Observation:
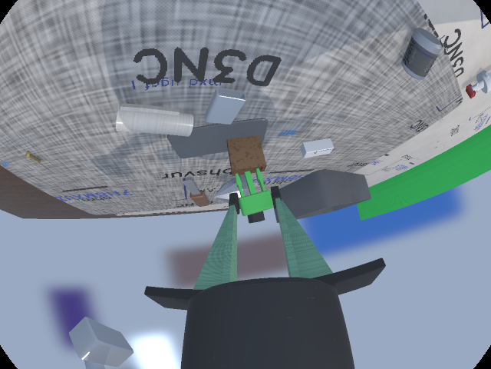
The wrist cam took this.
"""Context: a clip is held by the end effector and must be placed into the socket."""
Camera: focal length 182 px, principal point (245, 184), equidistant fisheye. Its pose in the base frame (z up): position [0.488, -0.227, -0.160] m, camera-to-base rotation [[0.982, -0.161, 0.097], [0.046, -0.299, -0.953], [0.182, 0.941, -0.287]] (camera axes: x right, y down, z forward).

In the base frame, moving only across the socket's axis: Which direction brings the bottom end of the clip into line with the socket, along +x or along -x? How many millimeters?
+x, 2.1 mm
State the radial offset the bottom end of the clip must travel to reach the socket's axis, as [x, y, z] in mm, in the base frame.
[2.1, 0.0, 0.0]
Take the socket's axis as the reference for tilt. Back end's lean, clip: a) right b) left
a
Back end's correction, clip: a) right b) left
b
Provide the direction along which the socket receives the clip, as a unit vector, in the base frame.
[0.00, 0.00, -1.00]
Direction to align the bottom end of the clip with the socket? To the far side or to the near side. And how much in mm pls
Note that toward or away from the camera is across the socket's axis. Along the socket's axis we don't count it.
Can't tell exactly from this view: probably between 7.0 mm to the near side and 4.0 mm to the far side. I'd look again from closer, or from another side.
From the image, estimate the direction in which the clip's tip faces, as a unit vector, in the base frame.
[-0.09, 0.00, -1.00]
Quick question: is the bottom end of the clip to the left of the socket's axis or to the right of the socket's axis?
left
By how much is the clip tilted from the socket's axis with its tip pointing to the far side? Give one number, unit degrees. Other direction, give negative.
-1
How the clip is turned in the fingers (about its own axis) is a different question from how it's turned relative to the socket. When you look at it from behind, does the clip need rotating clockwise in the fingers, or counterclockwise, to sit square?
counterclockwise
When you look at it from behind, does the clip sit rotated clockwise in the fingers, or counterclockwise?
clockwise
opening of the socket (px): (248, 170)
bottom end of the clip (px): (246, 172)
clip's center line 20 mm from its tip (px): (253, 193)
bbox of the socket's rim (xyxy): [235, 167, 263, 174]
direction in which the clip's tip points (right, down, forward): [-0.27, -0.92, 0.27]
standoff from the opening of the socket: 1.1 mm
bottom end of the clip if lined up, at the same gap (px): (249, 172)
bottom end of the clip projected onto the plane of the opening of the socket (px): (246, 171)
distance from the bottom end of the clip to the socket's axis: 2.1 mm
